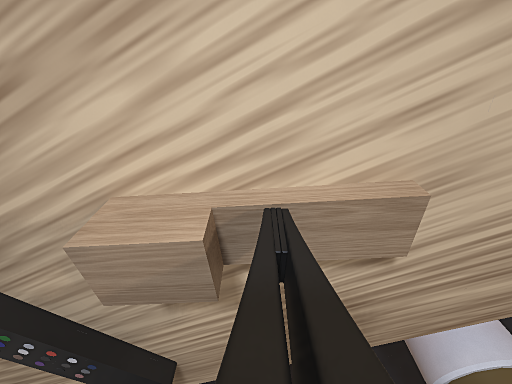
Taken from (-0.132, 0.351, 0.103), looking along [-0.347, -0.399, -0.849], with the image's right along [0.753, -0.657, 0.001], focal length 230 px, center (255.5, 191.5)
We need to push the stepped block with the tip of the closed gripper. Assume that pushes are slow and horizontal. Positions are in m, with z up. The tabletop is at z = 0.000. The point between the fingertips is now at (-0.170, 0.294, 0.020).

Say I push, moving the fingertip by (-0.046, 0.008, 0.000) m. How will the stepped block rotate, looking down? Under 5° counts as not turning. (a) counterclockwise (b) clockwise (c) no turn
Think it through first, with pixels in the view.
The push goes from (274, 221) to (196, 257).
In the view, it goes mostly left.
The center of mass is at (227, 237). Projected to the push's height, it's at (225, 245).
The push's line passes through the center of mass.
Pushing left, through the center of mass, slides it with almost no turn.
Answer: c

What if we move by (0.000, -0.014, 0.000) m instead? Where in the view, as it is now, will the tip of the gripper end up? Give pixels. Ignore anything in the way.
(292, 238)

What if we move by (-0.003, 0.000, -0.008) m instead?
(268, 214)
